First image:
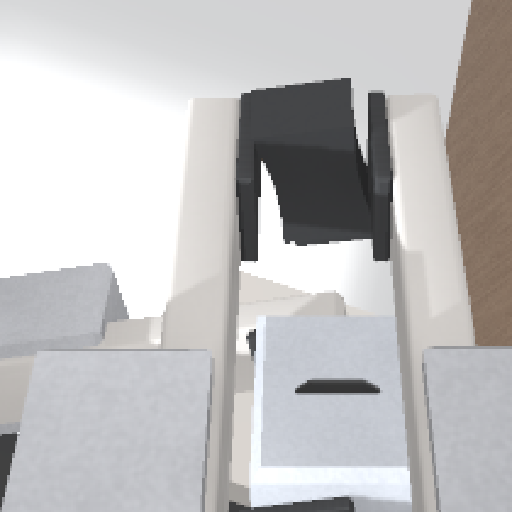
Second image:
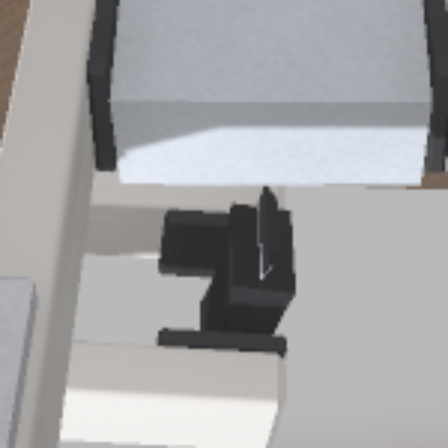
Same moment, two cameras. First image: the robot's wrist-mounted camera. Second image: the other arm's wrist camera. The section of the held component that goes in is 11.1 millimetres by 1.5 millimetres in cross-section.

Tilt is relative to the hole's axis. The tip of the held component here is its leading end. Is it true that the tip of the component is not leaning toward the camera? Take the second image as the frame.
Yes
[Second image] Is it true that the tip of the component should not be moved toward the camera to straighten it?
No
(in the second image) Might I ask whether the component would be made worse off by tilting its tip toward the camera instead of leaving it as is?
No
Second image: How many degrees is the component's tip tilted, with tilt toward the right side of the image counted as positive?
13°
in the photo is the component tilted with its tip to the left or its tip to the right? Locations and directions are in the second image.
right
